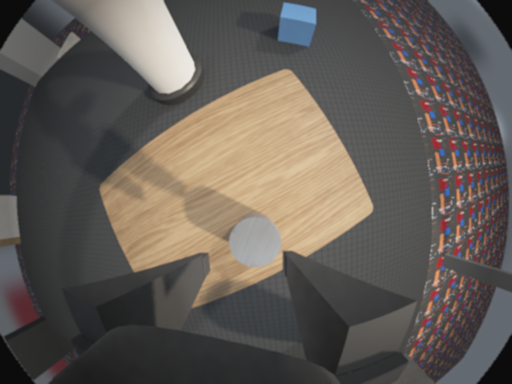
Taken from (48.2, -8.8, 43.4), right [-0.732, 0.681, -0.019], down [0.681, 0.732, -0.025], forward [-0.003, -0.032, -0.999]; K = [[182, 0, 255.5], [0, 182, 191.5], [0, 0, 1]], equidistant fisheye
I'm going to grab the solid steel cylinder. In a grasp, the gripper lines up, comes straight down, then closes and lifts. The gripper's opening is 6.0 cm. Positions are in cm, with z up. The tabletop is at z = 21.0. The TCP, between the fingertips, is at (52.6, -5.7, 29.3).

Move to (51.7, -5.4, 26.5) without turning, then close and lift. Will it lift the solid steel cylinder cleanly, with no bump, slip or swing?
No

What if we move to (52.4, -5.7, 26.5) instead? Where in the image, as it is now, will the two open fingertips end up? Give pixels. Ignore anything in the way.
(218, 250) and (280, 248)

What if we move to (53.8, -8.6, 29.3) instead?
(177, 244) and (246, 244)
